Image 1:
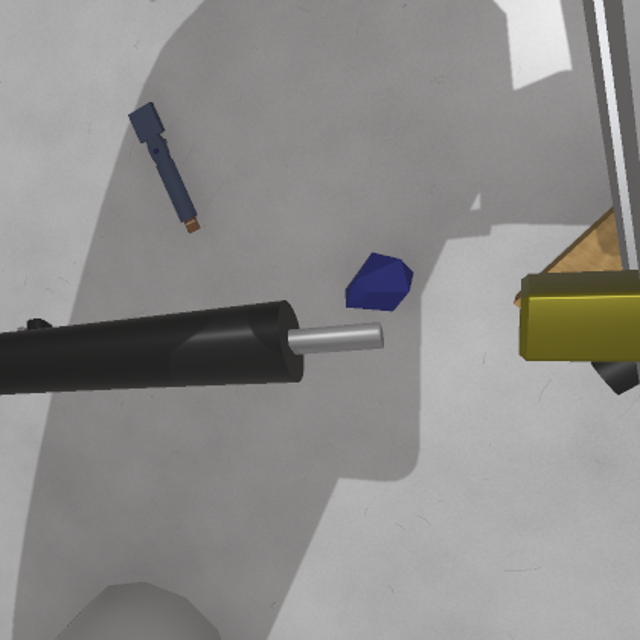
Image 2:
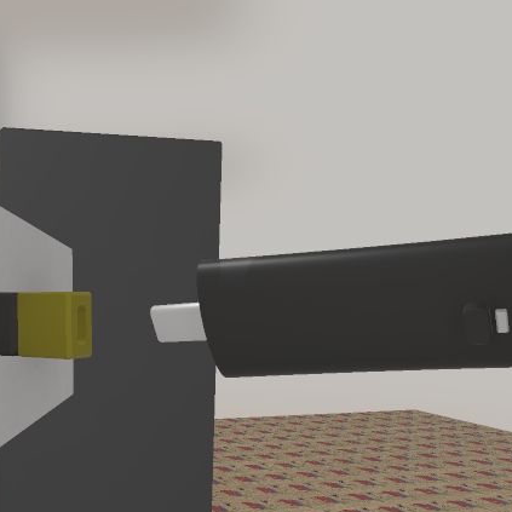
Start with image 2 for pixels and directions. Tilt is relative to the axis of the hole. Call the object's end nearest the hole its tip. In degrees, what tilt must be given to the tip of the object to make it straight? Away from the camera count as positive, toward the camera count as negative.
+4°
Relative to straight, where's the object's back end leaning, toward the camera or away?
It's leaning away from the camera.
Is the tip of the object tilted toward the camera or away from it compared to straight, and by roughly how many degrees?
Toward the camera, 4°
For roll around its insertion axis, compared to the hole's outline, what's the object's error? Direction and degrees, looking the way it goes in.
Counterclockwise 27°
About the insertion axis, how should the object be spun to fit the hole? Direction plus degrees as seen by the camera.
CW 27°
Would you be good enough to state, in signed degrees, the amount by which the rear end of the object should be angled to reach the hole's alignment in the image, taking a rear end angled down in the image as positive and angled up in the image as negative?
+4°
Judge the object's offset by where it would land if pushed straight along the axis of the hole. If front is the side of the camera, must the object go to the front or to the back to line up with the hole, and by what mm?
To the front, 1.3 mm.
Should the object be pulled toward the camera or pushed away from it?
pulled
